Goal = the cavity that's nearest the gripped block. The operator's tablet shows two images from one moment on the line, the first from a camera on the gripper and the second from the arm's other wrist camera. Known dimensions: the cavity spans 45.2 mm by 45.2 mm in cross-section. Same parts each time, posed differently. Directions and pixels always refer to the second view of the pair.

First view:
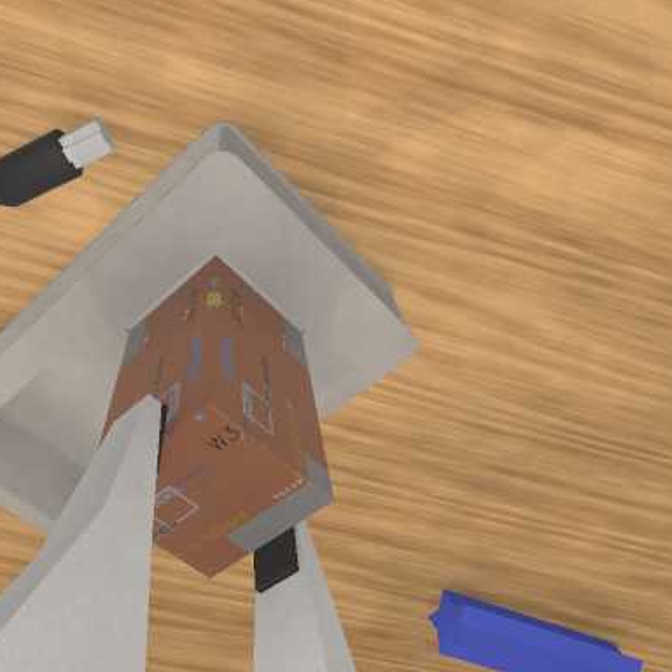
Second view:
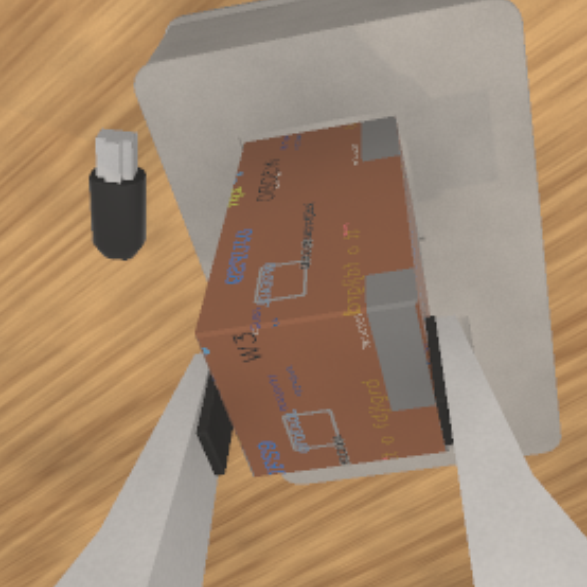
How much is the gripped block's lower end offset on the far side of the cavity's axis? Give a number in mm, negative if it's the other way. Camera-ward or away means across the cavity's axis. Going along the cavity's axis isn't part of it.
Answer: 0.0
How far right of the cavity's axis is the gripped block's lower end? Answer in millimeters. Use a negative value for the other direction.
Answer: 0.0
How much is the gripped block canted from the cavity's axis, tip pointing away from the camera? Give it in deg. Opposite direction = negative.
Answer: 0.0
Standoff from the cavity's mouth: 0.1 mm

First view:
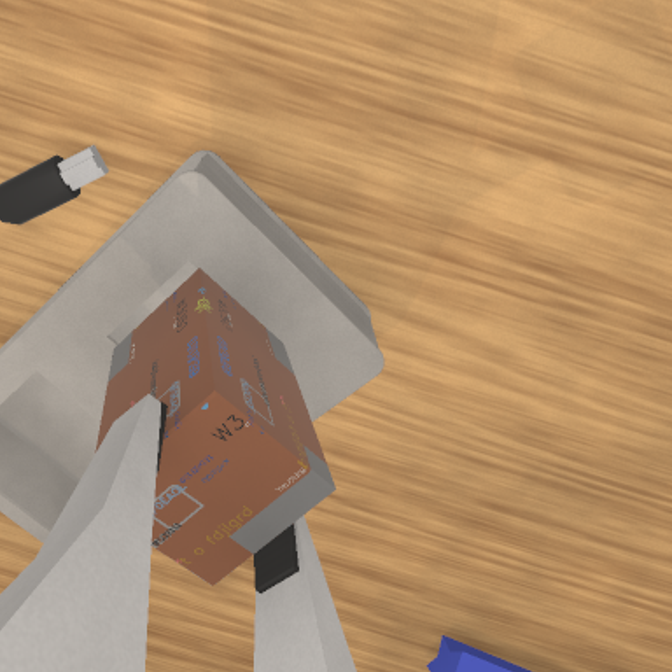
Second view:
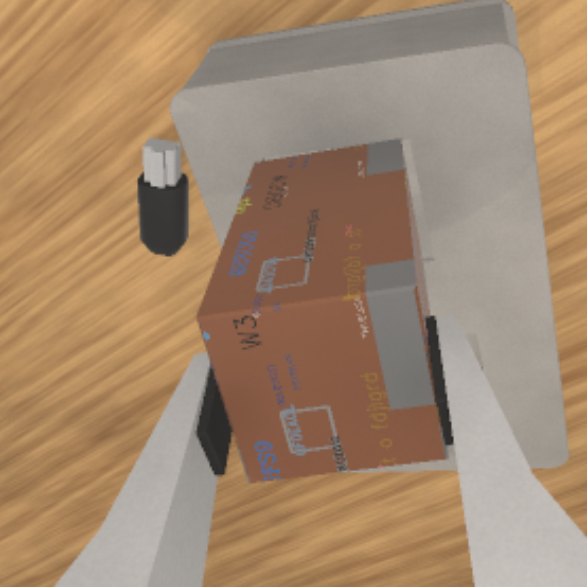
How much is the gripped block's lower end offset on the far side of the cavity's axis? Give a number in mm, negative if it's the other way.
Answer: -6.2
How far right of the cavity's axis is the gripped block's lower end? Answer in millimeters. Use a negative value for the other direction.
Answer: -2.3
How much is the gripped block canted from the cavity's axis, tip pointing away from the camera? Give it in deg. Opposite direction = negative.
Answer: 9.7
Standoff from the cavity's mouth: 11.0 mm

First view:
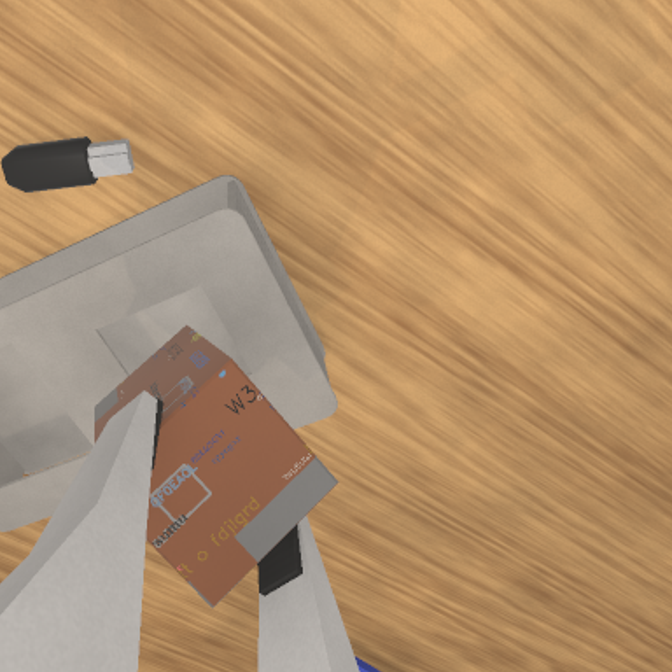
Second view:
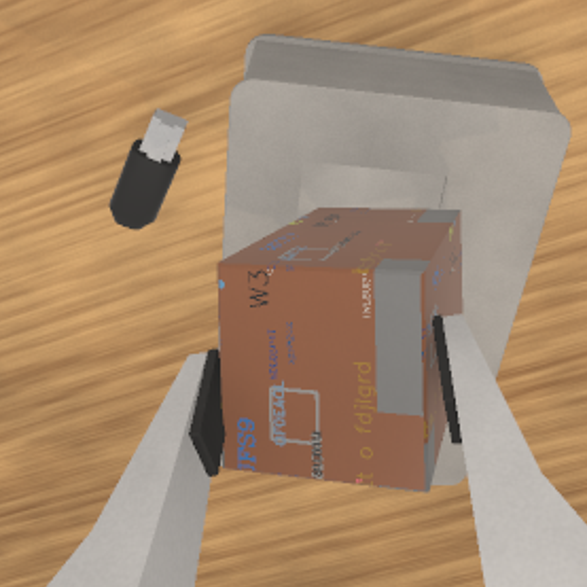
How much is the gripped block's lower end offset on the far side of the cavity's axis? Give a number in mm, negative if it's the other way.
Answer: 0.5
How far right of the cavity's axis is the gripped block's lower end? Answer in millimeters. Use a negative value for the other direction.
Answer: 6.6
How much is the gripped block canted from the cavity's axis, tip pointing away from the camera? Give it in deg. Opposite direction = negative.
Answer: 26.7
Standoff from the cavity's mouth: 25.2 mm

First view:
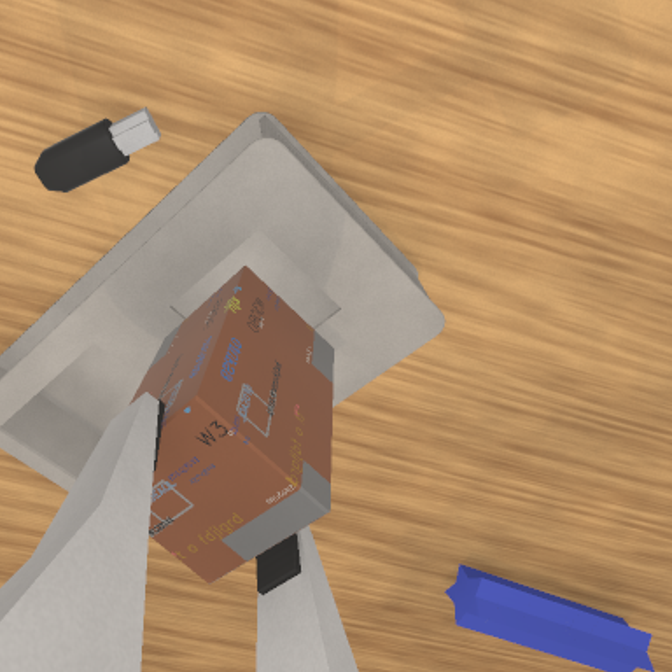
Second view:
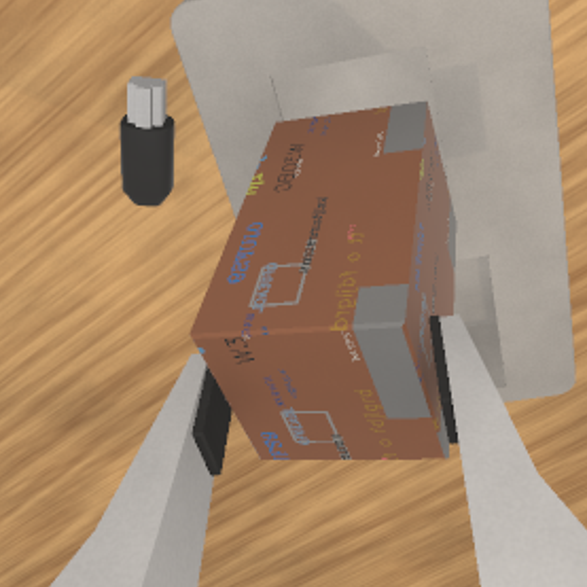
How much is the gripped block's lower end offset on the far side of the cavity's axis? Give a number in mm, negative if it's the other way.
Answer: 4.9
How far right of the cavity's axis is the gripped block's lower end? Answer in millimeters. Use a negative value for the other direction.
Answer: 1.4
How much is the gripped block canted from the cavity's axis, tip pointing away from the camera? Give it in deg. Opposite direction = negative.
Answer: -5.9
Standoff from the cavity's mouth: 16.0 mm

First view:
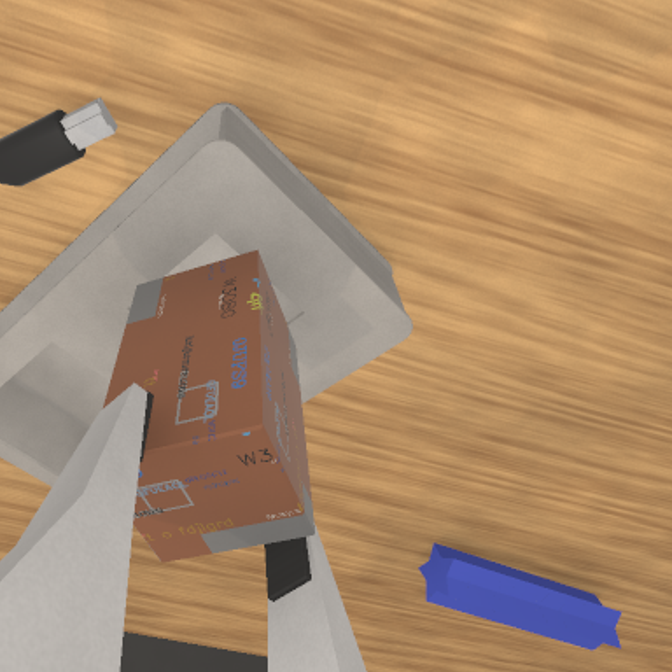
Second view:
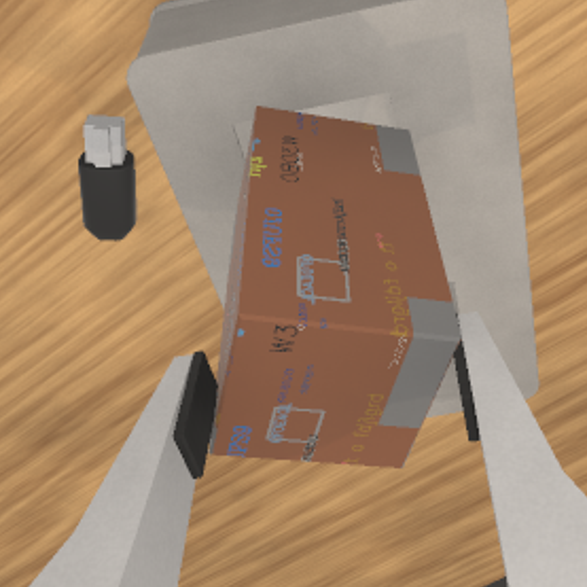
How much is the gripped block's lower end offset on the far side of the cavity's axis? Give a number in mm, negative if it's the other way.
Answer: -3.8
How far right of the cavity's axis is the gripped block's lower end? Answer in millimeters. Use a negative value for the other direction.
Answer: -2.7
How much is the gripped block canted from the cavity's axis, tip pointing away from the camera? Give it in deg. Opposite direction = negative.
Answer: 0.0
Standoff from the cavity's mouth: 8.2 mm
